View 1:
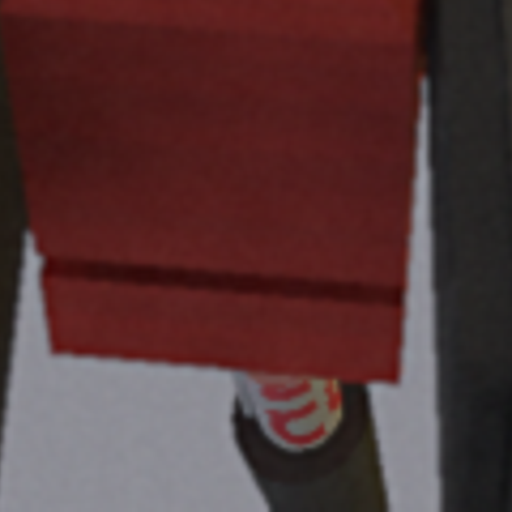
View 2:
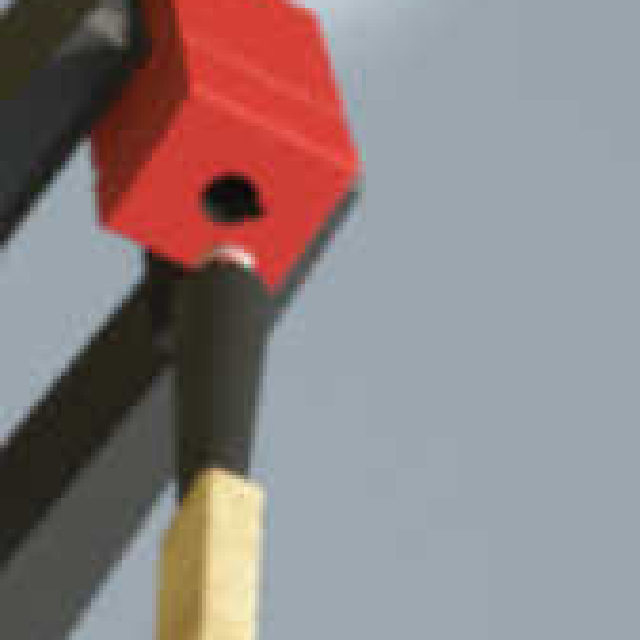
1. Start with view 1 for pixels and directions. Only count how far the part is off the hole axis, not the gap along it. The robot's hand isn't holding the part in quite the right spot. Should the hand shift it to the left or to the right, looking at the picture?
It should shift it to the left.
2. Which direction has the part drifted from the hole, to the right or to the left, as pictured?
It has drifted to the right.
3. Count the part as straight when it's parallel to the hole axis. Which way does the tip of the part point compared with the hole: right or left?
Left
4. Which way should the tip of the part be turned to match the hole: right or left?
Right
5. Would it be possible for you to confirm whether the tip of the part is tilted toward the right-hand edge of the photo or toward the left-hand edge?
It is tilted toward the left-hand edge.
